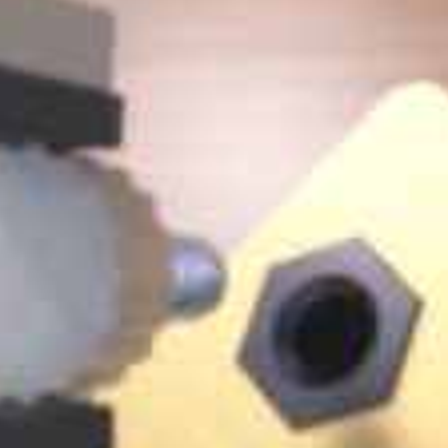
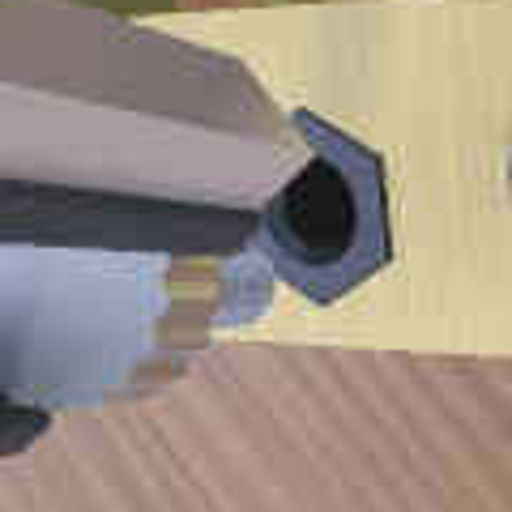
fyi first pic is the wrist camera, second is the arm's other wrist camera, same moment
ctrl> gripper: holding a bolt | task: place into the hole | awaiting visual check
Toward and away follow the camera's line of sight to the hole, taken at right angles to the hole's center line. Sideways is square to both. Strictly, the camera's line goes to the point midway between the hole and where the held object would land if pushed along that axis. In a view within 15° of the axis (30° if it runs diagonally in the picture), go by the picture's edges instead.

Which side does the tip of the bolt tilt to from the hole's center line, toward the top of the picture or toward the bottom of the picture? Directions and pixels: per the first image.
up
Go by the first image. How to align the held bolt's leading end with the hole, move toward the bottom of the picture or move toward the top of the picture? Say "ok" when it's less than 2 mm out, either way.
up
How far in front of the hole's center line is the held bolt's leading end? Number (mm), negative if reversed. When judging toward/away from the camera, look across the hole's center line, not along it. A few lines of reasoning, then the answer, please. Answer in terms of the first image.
The first image: tip at (192, 279), hole at (324, 330)
The second image: tip at (239, 285), hole at (308, 210)
Let g be the gap along the axis, d the offset away from the first image's camera, and s the offset downward in the first image
s ≈ 3.1 mm
In the first image it looks 15.7 mm out along the axis: 0.52 g + 0.85 d - 0.01 s = 15.7
In the second image it looks 5.6 mm across the axis (down is positive): 1.0 d + 0.02 s = 5.6
Solving: g = 21.2 mm, d = 5.5 mm
Answer: -5.5
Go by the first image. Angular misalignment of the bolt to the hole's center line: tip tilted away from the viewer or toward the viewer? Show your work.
Tip at (192, 279)
30 mm back along its center line: (44, 274)
If it were straight, that would be at (35, 181)
The difference has a component of 46.8 px toward the viewer
At about 7.55 px/mm, that's 46.8 / 7.55 = 6.2 mm
Its rear end leans asin(6.2 / 30) = 12° that way, so its tip points away from the viewer
Answer: away
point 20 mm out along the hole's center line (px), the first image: (245, 279)
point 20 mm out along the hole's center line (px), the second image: (209, 244)
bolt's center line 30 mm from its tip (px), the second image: (86, 282)
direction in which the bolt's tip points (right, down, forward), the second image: [0.30, 0.06, 0.95]
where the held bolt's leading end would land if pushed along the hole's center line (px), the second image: (340, 245)
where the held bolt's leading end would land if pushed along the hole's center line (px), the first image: (279, 331)
